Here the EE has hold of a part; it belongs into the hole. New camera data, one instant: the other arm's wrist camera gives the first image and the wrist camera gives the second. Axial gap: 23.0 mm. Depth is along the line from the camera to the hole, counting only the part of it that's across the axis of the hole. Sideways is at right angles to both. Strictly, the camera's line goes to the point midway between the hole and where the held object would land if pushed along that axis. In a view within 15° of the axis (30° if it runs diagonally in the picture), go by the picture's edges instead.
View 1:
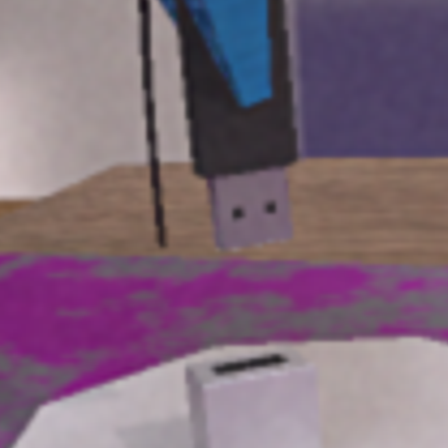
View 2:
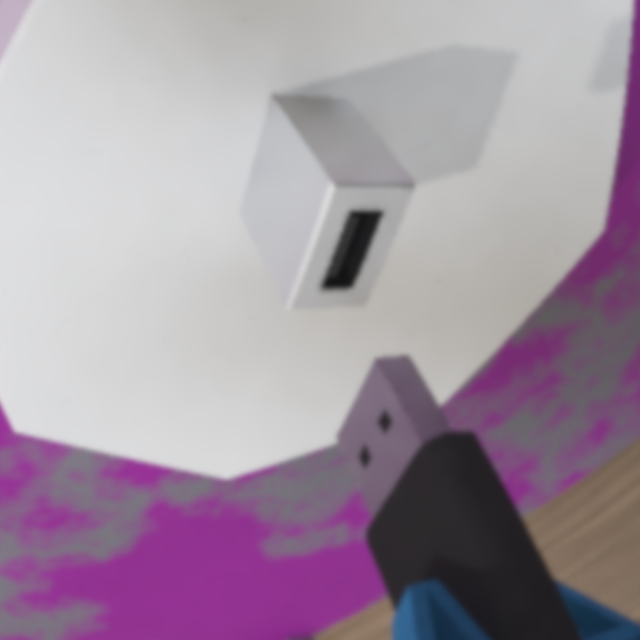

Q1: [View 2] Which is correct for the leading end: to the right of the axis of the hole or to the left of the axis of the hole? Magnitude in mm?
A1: 6.0 mm left

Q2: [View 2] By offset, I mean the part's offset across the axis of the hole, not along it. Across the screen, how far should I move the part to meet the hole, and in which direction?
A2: 6.0 mm to the right

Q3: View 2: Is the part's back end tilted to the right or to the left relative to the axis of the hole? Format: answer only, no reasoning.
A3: Right
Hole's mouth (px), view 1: (249, 364)
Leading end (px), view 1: (254, 242)
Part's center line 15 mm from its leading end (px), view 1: (244, 150)
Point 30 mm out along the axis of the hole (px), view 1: (235, 193)
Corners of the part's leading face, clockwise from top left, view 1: (214, 247), (285, 234), (294, 239), (221, 251)
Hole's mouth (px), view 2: (351, 250)
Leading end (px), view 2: (371, 396)
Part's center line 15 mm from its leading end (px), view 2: (429, 511)
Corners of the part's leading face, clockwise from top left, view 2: (374, 355), (409, 352), (367, 432), (333, 436)
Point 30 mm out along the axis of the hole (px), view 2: (455, 440)
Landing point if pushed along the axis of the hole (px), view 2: (298, 253)
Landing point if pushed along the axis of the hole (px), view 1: (264, 377)
